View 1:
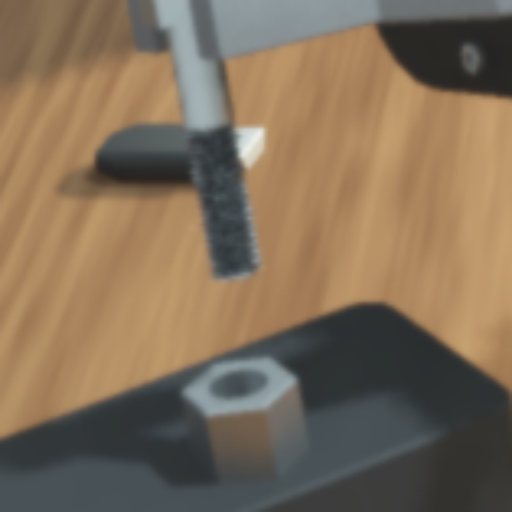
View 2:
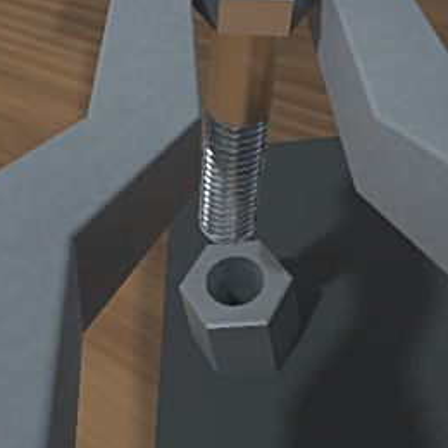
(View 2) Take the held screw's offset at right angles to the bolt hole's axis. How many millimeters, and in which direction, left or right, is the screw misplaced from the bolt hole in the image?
0.7 mm, right
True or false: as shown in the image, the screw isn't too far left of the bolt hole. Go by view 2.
True
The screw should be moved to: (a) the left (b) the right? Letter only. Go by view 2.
a
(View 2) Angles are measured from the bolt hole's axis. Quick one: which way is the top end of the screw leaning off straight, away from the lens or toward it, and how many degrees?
Toward the lens, 7°
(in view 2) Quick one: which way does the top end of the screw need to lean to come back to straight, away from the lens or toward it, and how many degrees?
Away from the lens, 7°
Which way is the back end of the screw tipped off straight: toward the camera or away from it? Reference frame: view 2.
The back end is tipped toward the camera.
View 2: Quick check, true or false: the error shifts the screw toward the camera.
True
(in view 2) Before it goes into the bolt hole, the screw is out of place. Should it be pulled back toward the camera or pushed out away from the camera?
Pushed out
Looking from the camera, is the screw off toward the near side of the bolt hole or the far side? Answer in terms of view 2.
Near side
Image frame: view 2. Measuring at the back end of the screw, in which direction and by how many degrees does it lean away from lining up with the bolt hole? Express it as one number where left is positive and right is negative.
-11°
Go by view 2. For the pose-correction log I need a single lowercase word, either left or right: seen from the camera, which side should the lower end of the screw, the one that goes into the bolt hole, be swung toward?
right
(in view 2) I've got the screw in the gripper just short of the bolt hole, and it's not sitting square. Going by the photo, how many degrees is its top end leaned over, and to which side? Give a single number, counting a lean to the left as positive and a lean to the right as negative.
-11°
